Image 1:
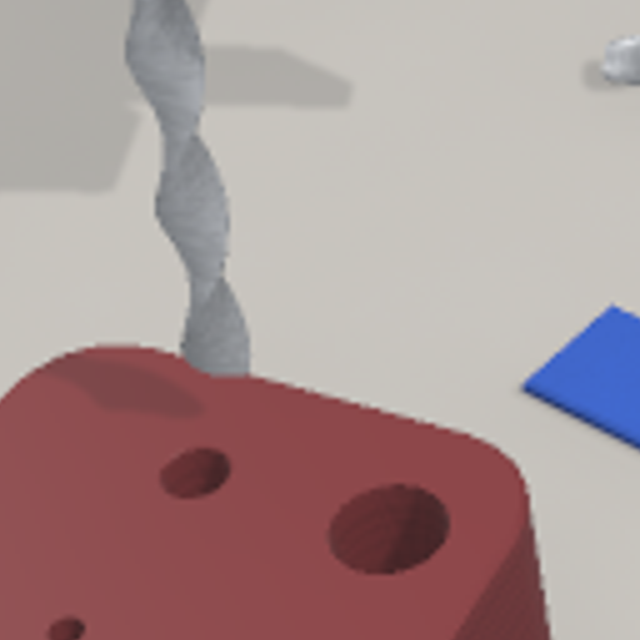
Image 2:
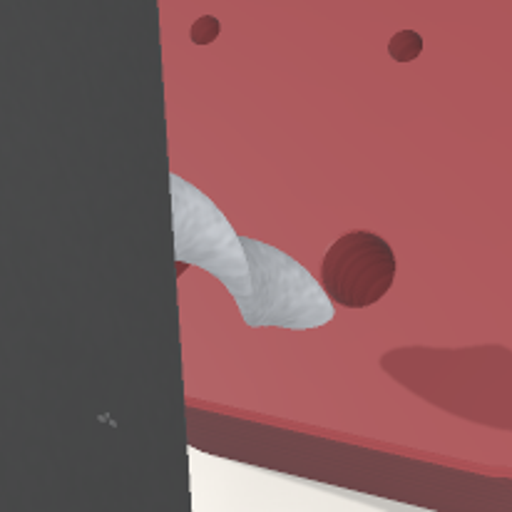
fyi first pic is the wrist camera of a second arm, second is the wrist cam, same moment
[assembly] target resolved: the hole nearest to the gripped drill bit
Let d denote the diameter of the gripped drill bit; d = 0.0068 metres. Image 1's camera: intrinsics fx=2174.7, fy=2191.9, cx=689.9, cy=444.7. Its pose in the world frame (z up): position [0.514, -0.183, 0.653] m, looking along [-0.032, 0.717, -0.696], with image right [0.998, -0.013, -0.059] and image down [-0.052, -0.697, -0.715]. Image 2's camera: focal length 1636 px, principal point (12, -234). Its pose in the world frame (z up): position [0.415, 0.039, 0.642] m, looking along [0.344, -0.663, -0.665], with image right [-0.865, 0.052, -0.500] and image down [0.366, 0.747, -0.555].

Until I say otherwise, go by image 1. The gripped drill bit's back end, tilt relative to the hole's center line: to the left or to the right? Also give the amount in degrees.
4° right

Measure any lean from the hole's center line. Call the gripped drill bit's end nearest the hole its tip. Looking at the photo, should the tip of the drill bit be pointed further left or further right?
It should be pointed further right.

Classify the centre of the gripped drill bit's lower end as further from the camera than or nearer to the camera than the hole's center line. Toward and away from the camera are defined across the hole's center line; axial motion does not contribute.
further

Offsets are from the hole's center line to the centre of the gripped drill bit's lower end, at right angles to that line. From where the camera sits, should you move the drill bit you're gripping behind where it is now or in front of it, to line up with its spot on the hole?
In front

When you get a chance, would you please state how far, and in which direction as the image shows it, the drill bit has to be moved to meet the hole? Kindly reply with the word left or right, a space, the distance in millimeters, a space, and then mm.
left 5.3 mm

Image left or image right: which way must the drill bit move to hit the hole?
Image left

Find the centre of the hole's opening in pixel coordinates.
(195, 472)

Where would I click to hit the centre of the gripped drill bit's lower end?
(219, 364)

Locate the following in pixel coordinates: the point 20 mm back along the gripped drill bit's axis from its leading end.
(191, 206)

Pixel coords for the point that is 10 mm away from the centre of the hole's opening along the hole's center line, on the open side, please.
(173, 400)

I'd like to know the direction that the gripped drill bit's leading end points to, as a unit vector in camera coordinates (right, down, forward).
[-0.02, 0.72, 0.70]

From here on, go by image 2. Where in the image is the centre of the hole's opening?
(357, 267)

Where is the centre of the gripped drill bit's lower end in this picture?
(299, 311)

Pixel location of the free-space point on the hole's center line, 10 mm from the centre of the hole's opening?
(316, 228)

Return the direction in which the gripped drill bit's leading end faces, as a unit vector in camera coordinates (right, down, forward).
[0.56, 0.53, 0.64]

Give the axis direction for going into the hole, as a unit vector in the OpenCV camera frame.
[0.50, 0.56, 0.66]

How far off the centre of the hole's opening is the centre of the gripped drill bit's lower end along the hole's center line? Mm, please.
8.7 mm

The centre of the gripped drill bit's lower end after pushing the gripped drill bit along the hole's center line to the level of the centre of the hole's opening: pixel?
(335, 343)

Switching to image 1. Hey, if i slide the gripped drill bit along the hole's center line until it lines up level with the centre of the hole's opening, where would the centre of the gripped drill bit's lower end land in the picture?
(236, 427)

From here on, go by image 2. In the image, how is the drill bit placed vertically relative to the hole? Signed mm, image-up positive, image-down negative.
-6.5 mm

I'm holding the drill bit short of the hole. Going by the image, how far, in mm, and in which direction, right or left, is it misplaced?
3.0 mm, left
